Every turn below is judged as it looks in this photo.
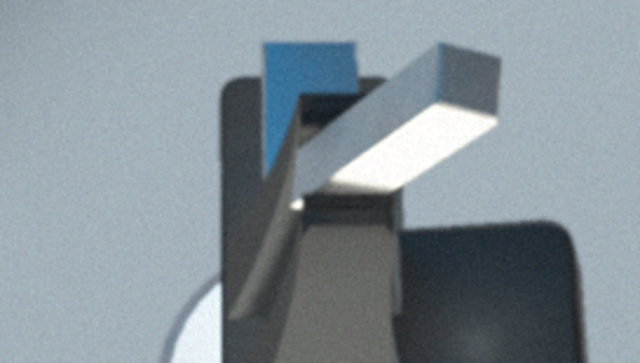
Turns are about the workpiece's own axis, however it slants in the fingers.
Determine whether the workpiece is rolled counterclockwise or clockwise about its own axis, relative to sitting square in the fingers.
Clockwise
